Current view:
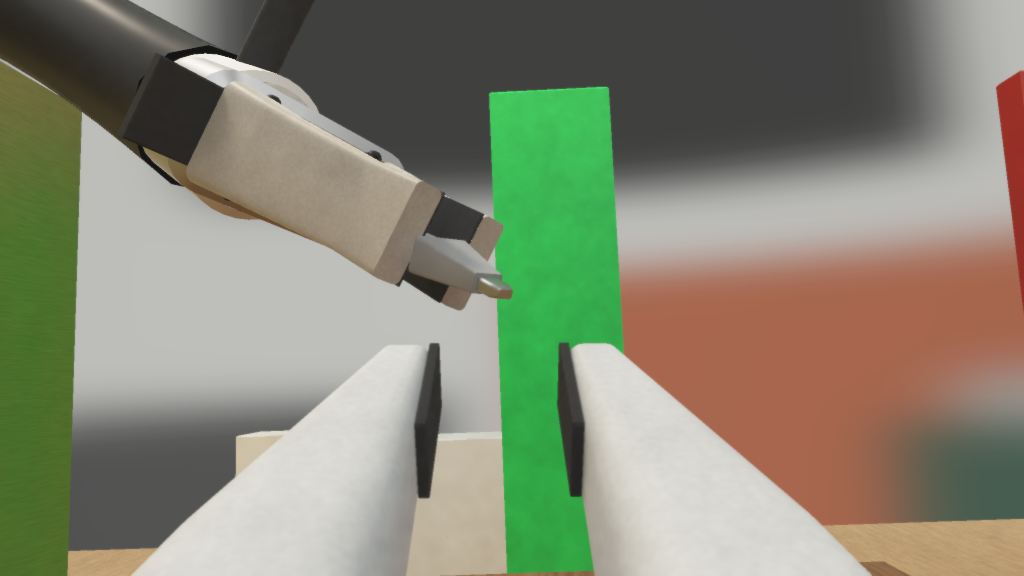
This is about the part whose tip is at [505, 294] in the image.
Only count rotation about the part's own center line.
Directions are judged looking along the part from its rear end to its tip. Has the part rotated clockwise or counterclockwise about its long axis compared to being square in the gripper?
Clockwise

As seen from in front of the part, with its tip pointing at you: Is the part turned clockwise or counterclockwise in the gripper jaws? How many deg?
15.5° counterclockwise

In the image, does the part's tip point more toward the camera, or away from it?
Toward

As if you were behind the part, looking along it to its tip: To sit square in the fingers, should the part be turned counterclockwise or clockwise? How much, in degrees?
15.5° counterclockwise
